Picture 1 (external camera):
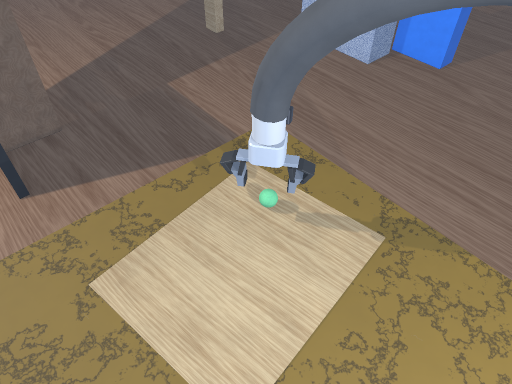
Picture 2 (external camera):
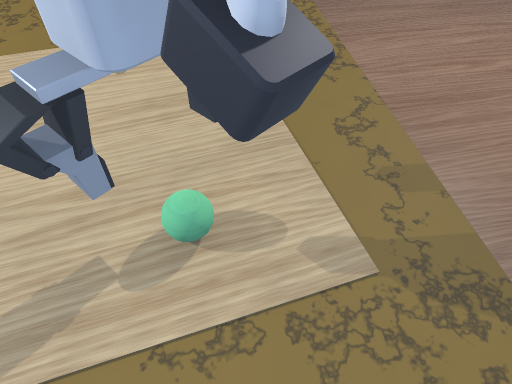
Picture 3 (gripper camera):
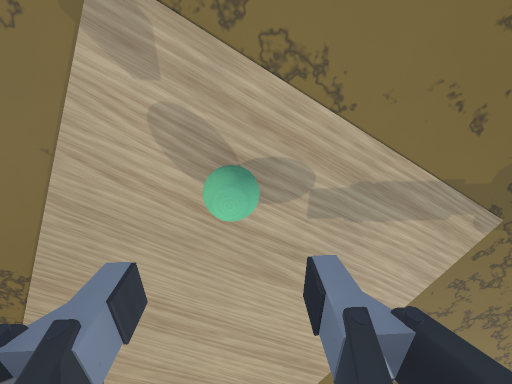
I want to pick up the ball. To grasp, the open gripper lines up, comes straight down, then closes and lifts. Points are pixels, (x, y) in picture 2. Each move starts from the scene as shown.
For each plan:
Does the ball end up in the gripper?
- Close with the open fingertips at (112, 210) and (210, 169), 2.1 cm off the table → No.
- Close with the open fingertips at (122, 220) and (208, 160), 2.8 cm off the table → No.
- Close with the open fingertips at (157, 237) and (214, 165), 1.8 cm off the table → Yes.
